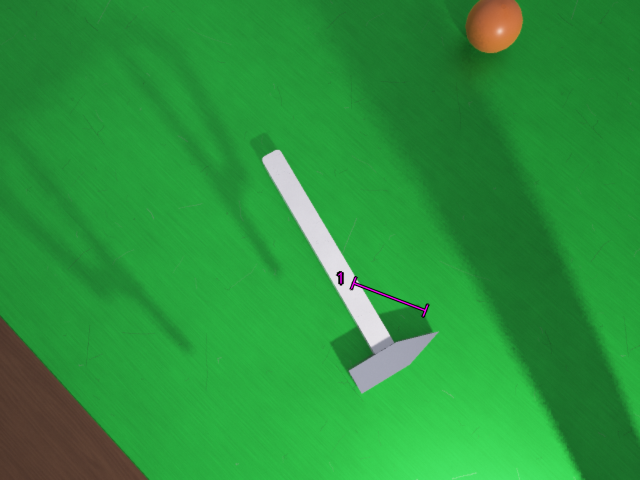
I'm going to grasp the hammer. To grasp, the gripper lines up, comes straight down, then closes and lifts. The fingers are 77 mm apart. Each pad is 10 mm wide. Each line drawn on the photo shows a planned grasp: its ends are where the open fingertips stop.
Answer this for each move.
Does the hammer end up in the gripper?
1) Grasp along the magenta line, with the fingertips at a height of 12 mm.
No
